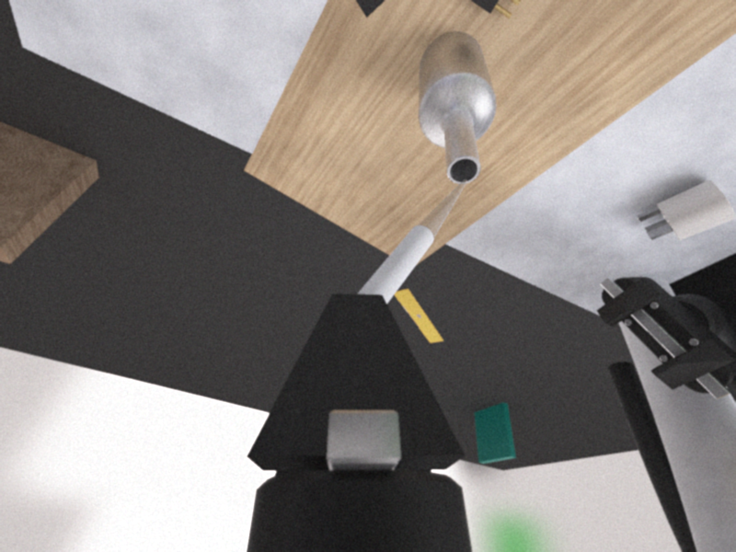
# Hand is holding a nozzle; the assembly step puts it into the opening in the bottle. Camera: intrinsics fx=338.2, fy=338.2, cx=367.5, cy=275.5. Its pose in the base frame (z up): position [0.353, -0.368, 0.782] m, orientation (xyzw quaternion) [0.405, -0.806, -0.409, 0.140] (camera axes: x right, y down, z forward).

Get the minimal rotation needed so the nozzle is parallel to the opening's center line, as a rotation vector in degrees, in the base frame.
[18, -19, 0]
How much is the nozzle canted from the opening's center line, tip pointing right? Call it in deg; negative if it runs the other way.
23.4
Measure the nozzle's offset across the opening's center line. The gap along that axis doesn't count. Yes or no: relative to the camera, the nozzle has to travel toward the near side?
No
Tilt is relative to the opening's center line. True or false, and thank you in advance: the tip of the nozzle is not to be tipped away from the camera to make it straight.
True
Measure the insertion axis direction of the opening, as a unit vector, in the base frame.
[0.00, 0.00, -1.00]
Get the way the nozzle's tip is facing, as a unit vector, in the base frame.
[-0.32, -0.30, -0.90]
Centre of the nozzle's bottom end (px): (465, 180)
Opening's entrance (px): (463, 170)
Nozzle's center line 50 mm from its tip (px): (422, 235)
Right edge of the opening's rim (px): (477, 167)
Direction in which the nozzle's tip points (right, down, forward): [0.53, -0.62, 0.58]
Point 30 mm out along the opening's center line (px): (468, 207)
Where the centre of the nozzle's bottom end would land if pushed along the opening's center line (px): (464, 168)
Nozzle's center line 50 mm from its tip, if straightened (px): (474, 253)
